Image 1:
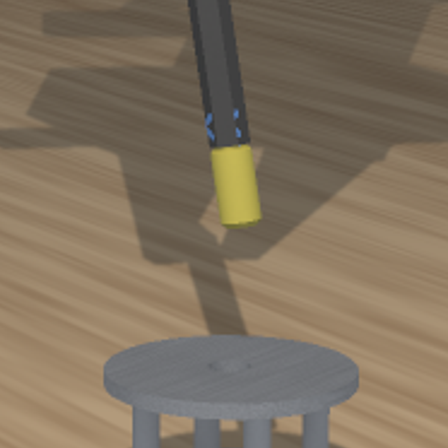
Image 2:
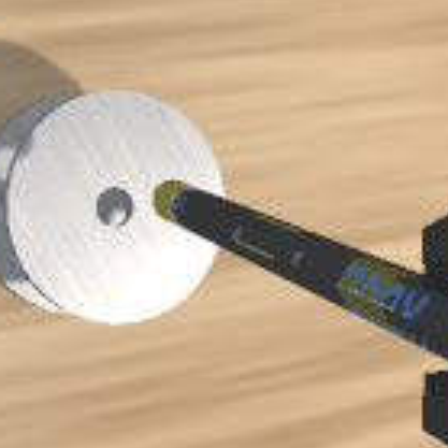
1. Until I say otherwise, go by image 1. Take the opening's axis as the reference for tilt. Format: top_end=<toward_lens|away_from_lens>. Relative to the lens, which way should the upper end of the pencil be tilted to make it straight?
top_end=toward_lens
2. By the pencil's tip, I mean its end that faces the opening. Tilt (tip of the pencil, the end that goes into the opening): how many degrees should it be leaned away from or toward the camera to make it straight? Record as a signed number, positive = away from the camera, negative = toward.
7°
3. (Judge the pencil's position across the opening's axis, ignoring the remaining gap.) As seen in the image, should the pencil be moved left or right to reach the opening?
Left
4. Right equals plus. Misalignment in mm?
2.1 mm
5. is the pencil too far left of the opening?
no
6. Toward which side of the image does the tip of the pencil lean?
Right
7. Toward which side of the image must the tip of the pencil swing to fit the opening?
Left
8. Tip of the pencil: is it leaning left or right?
Right.
